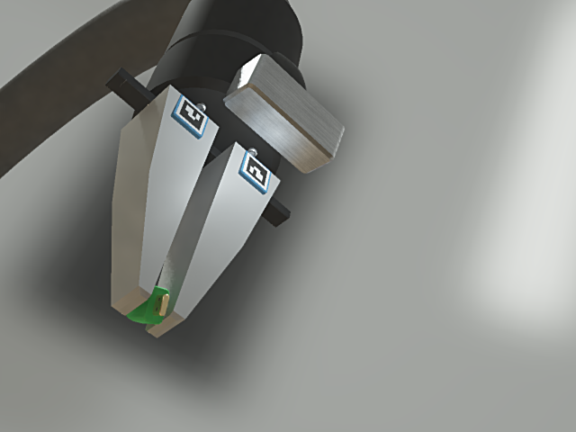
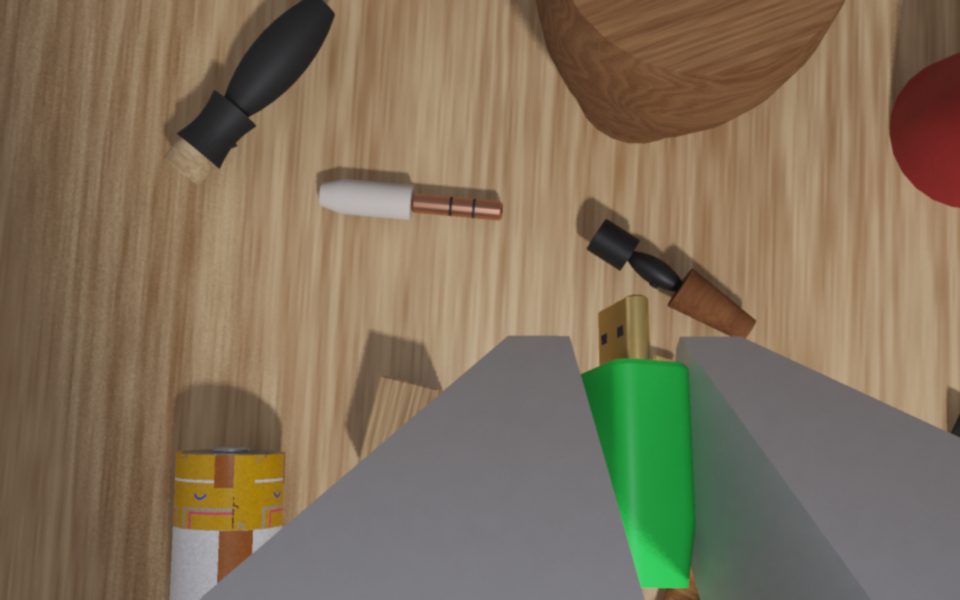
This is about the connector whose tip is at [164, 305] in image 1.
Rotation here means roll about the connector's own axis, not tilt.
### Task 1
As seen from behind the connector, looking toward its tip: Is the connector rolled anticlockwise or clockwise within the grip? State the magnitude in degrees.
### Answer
19° clockwise
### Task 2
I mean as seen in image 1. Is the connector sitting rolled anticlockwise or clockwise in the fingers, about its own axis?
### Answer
Anticlockwise
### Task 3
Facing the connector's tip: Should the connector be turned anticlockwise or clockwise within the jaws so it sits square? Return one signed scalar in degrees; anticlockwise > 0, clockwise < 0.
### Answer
-19
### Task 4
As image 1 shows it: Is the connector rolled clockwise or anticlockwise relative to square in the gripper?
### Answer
Anticlockwise
